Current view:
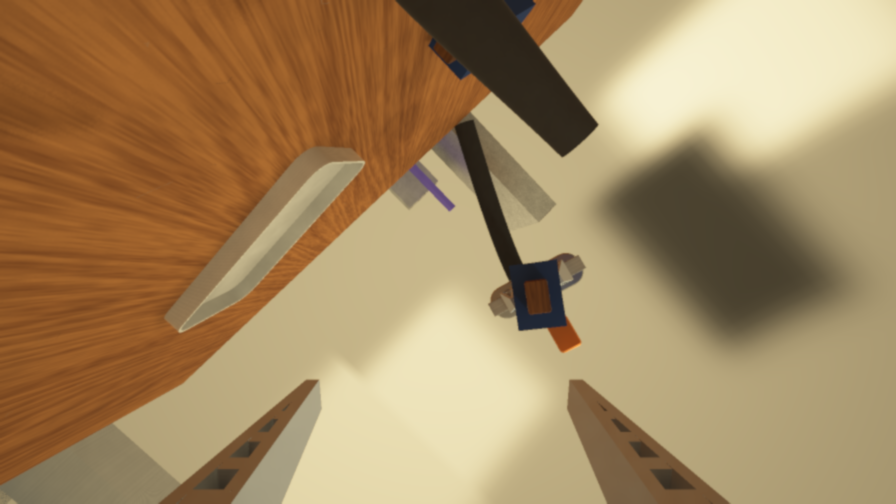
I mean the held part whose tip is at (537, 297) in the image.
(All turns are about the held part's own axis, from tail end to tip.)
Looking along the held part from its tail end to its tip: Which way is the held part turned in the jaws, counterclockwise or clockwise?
counterclockwise
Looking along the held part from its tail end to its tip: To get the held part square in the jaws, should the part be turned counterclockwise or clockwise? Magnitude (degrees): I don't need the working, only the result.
21 deg clockwise
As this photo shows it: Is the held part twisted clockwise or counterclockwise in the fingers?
clockwise
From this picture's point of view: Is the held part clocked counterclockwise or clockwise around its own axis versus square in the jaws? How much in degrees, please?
21 deg clockwise
